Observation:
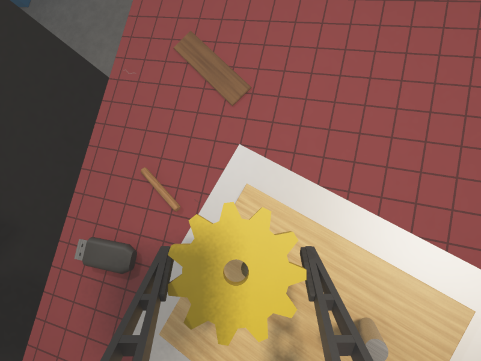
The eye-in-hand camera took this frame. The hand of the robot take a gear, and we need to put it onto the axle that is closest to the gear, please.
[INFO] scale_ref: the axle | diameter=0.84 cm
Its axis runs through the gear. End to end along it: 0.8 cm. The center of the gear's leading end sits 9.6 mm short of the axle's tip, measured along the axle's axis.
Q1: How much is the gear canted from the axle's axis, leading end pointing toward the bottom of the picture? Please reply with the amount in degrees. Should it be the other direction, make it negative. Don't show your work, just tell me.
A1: -6
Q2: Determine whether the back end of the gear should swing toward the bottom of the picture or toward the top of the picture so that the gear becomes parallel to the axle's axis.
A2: Up
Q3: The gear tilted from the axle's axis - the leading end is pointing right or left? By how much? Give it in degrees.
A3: Left, 16 degrees
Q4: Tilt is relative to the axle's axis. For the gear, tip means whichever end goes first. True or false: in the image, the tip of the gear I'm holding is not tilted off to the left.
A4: False
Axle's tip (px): [250, 268]
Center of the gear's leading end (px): [236, 269]
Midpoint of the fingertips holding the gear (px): [237, 249]
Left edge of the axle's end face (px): [241, 268]
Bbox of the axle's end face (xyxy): [241, 258, 260, 278]
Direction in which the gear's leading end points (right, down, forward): [-0.01, 0.10, 0.99]
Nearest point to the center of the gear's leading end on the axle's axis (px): [244, 269]
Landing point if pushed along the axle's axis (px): [242, 268]
